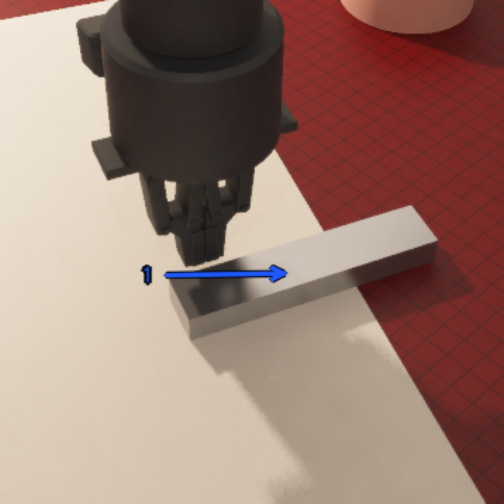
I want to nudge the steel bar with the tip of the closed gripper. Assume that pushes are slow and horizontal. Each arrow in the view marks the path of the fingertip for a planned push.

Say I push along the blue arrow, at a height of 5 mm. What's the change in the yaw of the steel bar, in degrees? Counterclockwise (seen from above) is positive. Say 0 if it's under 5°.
14
